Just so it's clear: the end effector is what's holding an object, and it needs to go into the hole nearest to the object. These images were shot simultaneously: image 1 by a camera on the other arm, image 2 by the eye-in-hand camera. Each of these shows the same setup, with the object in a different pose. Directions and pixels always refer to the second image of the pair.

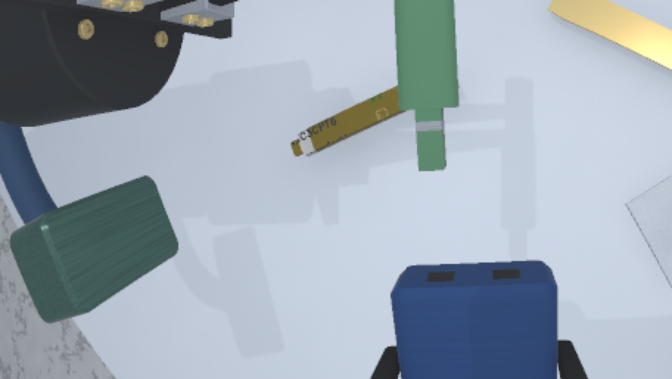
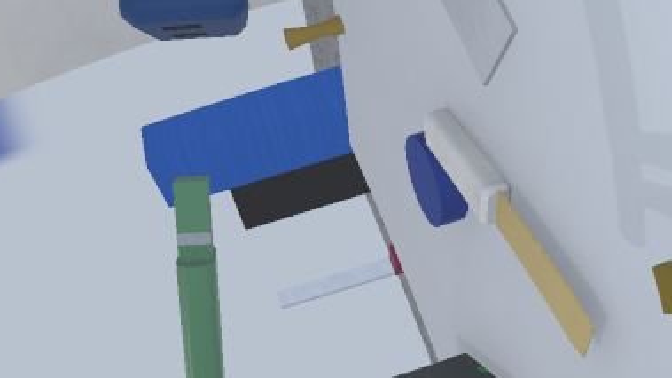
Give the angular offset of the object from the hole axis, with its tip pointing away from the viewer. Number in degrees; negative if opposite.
0
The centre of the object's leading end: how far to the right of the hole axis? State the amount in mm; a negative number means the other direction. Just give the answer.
0.0
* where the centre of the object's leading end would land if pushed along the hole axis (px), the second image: (181, 27)
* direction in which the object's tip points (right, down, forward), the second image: [-0.05, -0.97, -0.25]
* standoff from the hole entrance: 25.1 mm

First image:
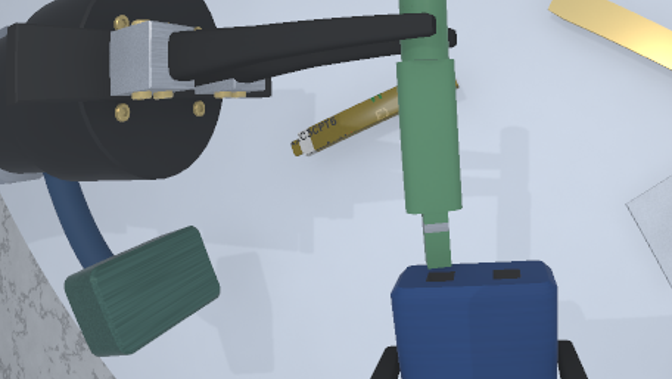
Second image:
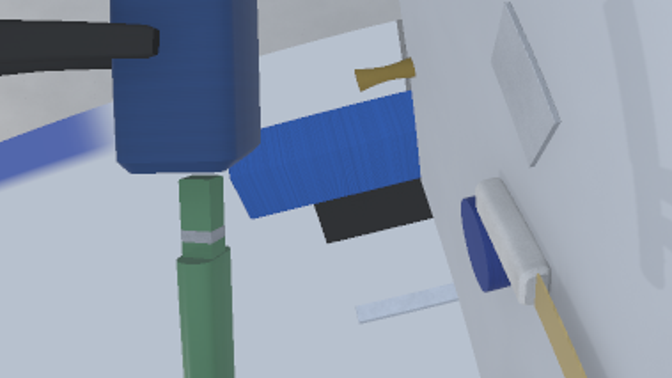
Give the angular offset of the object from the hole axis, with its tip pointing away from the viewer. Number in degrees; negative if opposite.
0
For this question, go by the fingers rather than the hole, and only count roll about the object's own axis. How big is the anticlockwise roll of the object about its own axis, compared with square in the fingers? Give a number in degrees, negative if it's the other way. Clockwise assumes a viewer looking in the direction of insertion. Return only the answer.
22
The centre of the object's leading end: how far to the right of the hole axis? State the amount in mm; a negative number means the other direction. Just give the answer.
3.2
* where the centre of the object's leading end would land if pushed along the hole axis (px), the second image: (200, 166)
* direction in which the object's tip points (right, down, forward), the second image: [-0.03, -0.97, -0.24]
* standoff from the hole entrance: 1.9 mm

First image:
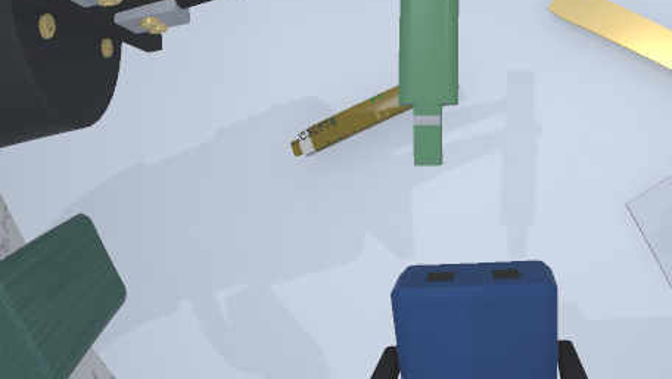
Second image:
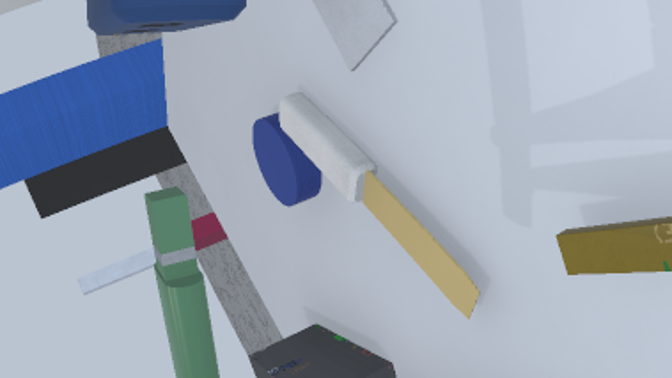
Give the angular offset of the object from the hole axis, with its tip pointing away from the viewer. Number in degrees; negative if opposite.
-4
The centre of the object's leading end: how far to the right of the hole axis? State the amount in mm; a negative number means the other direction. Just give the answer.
-0.9
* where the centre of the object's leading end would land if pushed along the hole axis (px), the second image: (155, 25)
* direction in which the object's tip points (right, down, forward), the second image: [-0.12, -0.92, -0.37]
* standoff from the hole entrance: 26.1 mm
